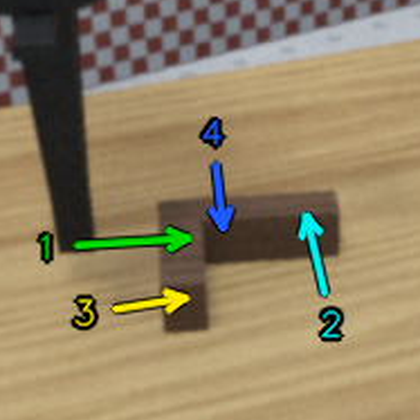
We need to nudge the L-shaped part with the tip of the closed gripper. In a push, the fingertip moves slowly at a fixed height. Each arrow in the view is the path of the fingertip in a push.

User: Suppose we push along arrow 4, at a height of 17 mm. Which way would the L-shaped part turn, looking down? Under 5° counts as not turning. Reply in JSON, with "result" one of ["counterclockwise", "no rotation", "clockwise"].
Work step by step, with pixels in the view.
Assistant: The push goes from (215, 165) to (223, 227).
In the view, it goes mostly down.
The center of mass is at (224, 245). Projected to the push's height, it's at (224, 234).
The push's line passes through the center of mass.
Pushing down, through the center of mass, slides it with almost no turn.
Answer: {"result": "no rotation"}
